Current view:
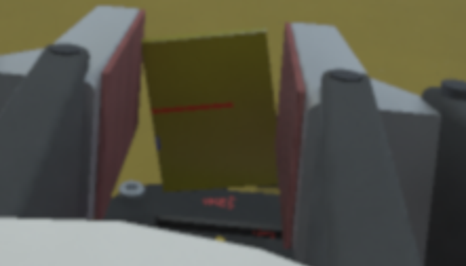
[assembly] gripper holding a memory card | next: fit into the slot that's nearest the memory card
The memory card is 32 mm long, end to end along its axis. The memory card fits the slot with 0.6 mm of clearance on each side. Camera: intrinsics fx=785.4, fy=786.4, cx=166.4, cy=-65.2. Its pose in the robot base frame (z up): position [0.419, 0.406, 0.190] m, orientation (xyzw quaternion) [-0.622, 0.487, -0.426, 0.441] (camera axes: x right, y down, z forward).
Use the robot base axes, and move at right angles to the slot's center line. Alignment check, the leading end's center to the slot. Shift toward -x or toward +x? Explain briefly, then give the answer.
Move to the right ≈ -0.1 mm, along [0.06, -1.00, 0.07]
Move away from the viewer ≈ -2.5 mm, along [1.00, 0.06, 0.00]
x: -0.1 × 0.06 + -2.5 × 1.0 = -2.5 mm
=> -x

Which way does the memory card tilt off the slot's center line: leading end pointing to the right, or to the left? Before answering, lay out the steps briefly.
Leading end at (223, 186)
30 mm back along its center line: (203, 44)
If it were straight, that would be at (231, 44)
The difference has a component of 27.4 px to the left
At about 5.3 px/mm, that's 27.4 / 5.3 = 5.2 mm
Its tail end leans asin(5.2 / 30) = 10° that way, so its leading end points to the right
=> right

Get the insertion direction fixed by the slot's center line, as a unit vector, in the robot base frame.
[0.00, -0.07, -1.00]

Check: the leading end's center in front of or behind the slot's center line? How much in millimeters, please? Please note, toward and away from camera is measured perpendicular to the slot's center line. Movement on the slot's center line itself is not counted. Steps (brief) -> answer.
Leading end at (223, 186), slot at (220, 227)
Gap along the axis ≈ 7.4 mm
Pushed straight in, it lands at (221, 219)
Its miss has a component of 7.6 px away from the viewer
Scale that way ≈ 2.99 px/mm
Offset = 7.6 / 2.99 = 2.5 mm
=> behind, 2.5 mm

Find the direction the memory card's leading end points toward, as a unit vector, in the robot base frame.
[0.01, -0.24, -0.97]

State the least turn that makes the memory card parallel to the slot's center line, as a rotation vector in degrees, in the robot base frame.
[10, 0, 0]
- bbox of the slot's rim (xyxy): [156, 216, 285, 238]
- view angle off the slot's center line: 56°
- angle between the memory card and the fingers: 84°
